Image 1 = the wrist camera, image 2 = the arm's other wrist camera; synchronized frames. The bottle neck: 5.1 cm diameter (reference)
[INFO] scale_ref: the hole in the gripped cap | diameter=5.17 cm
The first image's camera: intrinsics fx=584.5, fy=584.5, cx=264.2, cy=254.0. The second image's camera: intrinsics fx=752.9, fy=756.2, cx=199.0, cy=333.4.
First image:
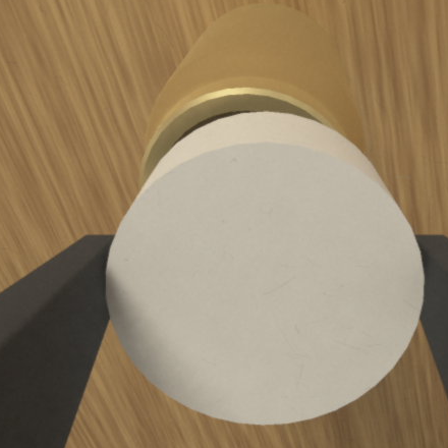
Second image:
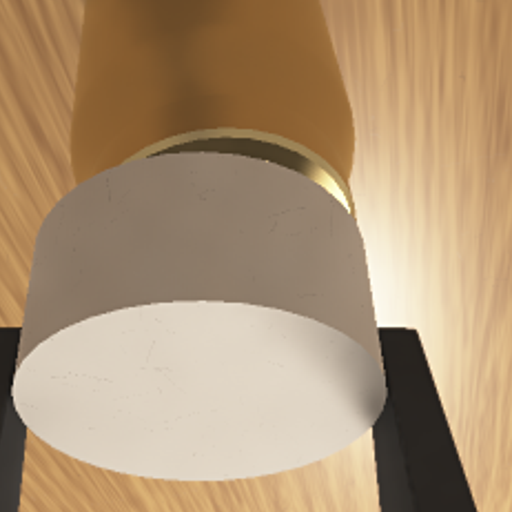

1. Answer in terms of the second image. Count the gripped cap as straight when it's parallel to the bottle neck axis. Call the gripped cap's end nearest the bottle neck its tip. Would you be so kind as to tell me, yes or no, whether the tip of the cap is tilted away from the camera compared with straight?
No
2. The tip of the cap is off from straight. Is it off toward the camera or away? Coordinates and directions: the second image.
toward
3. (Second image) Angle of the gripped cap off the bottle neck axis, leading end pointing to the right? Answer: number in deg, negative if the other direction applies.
+3
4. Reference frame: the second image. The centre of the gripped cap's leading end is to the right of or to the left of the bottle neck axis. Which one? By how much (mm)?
Left, 4.0 mm
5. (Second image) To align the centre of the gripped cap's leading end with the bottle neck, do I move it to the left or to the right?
Right
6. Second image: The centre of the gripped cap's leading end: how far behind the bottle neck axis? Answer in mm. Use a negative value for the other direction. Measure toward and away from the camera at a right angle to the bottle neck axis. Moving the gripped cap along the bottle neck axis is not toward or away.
-4.9
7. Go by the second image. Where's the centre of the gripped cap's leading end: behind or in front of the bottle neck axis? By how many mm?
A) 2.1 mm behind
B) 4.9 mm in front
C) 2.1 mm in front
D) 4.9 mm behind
B
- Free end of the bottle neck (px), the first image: [247, 200]
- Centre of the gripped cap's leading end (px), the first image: [264, 241]
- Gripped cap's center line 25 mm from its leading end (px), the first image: [264, 296]
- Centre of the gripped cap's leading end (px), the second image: [199, 273]
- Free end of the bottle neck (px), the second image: [220, 247]
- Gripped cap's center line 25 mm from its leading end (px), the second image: [199, 403]
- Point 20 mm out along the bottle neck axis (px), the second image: [227, 330]
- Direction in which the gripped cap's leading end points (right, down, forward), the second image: [0.00, -0.83, 0.55]
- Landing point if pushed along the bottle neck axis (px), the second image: [196, 229]
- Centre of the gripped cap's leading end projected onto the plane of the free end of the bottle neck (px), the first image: [266, 218]
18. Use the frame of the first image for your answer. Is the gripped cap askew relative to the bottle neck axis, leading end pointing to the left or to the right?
Left
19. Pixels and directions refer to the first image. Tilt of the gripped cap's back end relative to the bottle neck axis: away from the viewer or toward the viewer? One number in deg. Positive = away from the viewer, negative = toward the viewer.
-7
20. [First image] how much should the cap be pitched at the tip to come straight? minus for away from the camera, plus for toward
+7°
